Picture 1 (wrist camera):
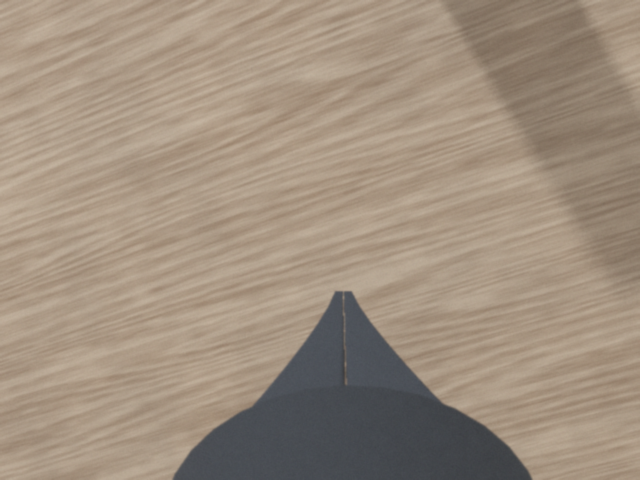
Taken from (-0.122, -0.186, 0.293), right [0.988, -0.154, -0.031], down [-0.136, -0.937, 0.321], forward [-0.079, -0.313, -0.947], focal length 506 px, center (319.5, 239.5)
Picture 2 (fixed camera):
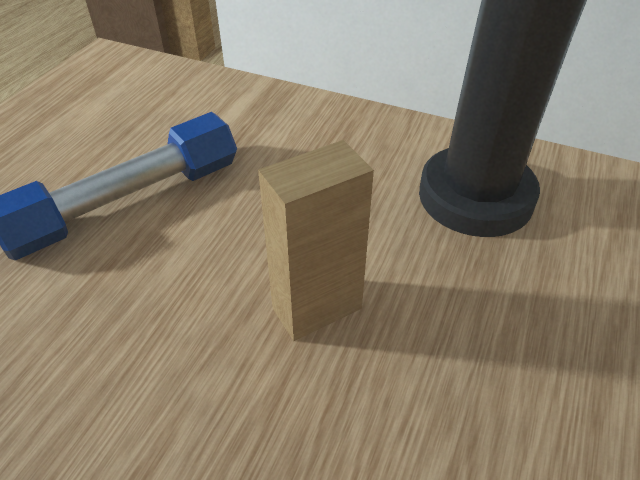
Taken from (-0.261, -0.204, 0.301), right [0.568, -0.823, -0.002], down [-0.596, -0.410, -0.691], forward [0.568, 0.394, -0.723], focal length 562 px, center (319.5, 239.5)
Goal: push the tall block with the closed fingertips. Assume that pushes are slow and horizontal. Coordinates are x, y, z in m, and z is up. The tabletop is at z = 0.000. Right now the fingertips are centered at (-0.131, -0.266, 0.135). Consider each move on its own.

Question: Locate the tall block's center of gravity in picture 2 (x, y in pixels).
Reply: (316, 248)

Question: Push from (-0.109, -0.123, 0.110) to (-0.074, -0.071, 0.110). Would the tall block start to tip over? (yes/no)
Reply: yes

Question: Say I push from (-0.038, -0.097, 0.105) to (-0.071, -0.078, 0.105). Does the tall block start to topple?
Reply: Yes
